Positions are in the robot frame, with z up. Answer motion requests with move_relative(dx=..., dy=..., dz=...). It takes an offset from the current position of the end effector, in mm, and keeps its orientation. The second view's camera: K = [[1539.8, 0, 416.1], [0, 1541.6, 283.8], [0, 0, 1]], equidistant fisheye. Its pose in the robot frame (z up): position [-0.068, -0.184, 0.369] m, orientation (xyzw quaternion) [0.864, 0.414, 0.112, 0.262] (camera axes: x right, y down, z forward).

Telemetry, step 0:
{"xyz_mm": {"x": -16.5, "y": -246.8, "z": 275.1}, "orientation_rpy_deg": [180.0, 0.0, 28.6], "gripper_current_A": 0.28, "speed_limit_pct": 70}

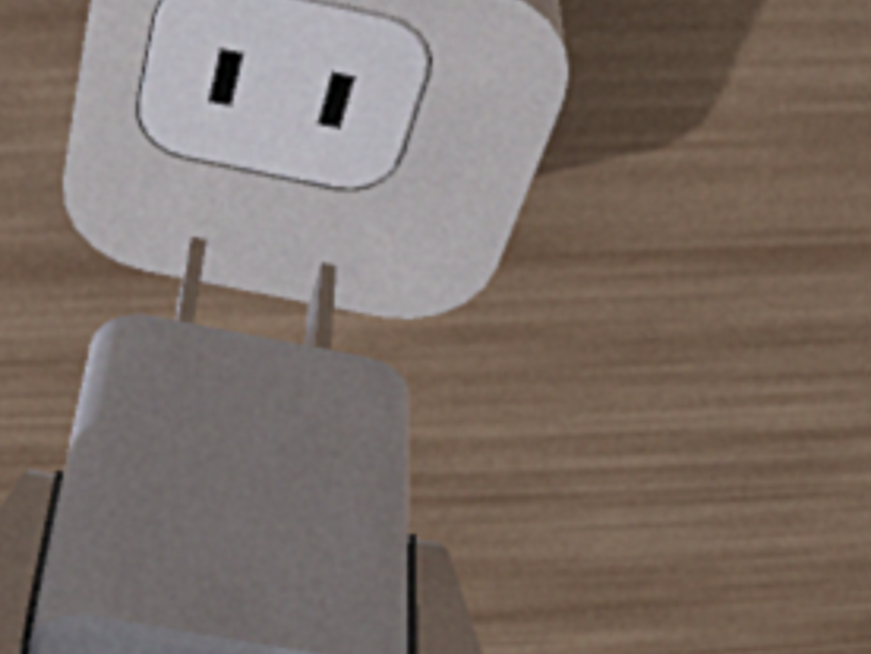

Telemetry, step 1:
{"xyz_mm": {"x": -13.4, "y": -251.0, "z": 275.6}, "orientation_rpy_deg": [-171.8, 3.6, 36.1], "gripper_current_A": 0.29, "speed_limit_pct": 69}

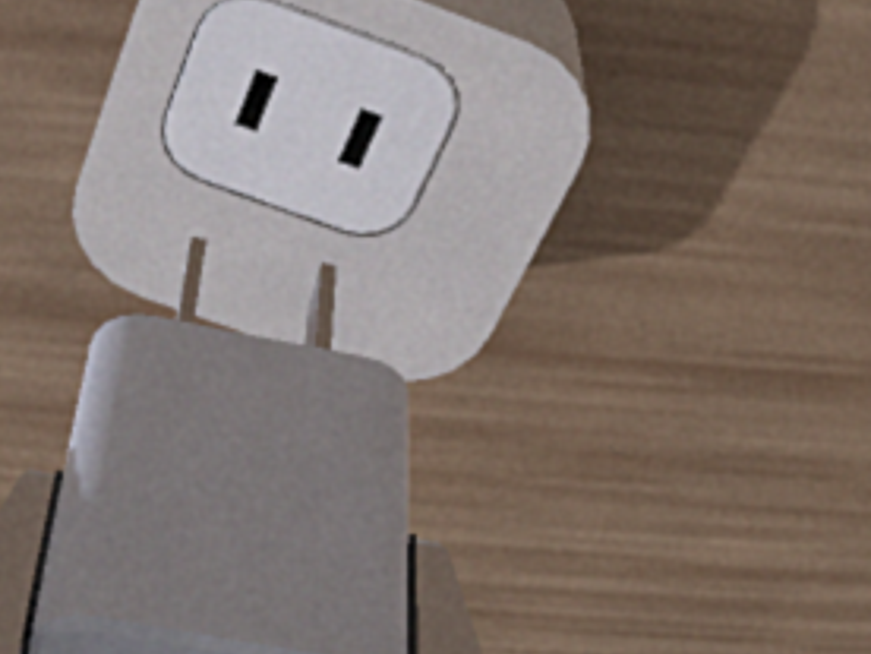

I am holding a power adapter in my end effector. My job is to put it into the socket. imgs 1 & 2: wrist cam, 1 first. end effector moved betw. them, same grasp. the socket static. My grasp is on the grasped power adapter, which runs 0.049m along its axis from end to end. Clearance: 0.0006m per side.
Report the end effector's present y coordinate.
-251.0
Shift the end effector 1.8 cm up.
move_relative(dx=0.0, dy=0.0, dz=18.0)
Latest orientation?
[-171.8, 3.6, 36.1]
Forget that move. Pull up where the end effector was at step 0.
{"x": -16.5, "y": -246.8, "z": 275.1}
